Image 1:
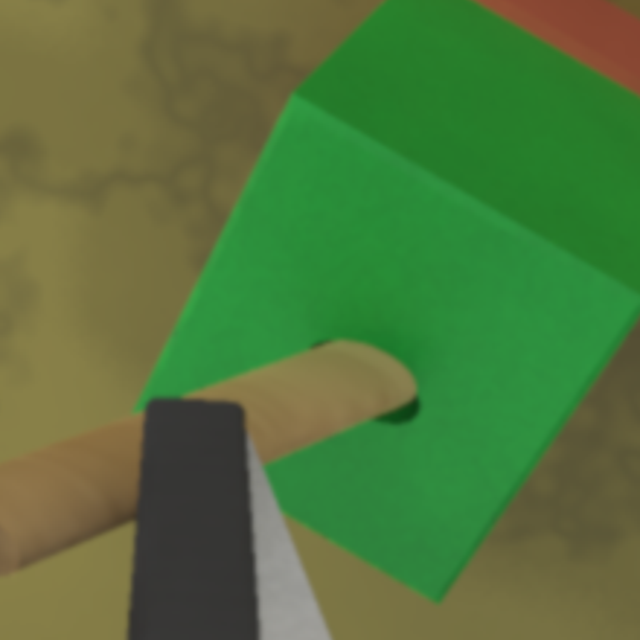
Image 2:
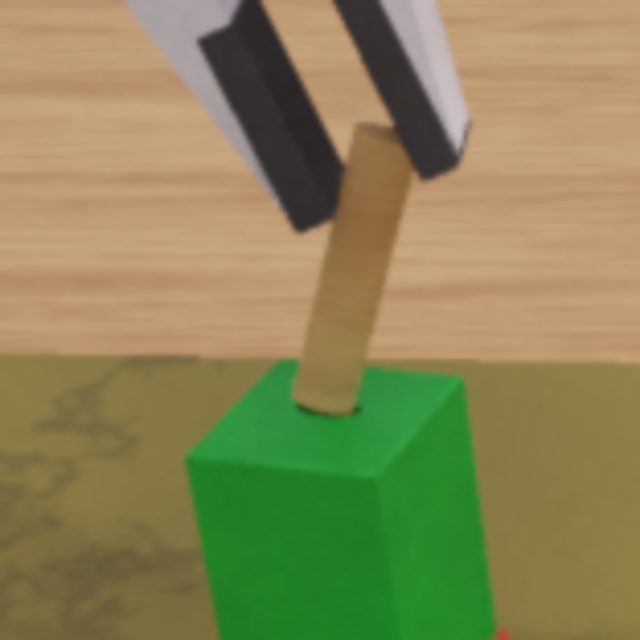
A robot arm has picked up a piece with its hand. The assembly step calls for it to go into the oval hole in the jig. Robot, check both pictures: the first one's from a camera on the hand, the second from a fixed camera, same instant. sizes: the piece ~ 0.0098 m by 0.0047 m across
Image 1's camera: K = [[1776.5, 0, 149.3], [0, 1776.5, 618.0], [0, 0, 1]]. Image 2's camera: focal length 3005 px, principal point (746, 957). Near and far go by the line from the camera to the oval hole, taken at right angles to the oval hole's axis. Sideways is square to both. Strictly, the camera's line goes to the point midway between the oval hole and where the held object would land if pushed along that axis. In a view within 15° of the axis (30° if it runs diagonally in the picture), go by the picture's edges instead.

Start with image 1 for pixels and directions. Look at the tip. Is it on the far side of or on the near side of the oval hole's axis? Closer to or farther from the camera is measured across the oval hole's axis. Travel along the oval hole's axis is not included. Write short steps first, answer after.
Image 1: tip at (366, 373), oval hole at (362, 382)
Image 2: tip at (322, 403), oval hole at (328, 408)
Let g be the gap along the axis, d the offset away from image 1's camera, and s the offset to the right in image 1
s ≈ -0.1 mm
In image 1 it looks -0.9 mm out along the axis: 0.45 g + 0.89 d = -0.9
In image 2 it looks 0.9 mm out along the axis: 0.9 g + 0.39 d + 0.21 s = 0.9
Solving: g = 1.9 mm, d = -2.0 mm
=> Near side

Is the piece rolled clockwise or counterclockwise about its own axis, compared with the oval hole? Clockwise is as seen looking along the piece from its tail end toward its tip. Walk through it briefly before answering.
Across its tip, its midline runs from (361, 398) to (371, 347)
Matched to the oval hole, that would run from (353, 394) to (378, 351)
So it's rolled about 20° counterclockwise
=> Counterclockwise

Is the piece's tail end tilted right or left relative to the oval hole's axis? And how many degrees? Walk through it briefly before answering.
Tip at (366, 373)
30 mm back along its center line: (138, 463)
If it were straight, that would be at (266, 541)
The difference has a component of 151.5 px left
At about 14.21 px/mm, that's 151.5 / 14.21 = 10.7 mm
Its tail end leans asin(10.7 / 30) = 21° that way, so its tip points right
=> 21 deg left
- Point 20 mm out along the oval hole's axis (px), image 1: (300, 487)
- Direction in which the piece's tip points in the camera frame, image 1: [0.63, -0.31, 0.71]
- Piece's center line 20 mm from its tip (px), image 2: (348, 294)
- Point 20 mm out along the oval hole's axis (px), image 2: (309, 290)
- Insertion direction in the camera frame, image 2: [0.06, 0.79, 0.61]
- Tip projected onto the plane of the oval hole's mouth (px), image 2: (323, 413)
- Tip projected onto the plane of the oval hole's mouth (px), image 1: (371, 364)
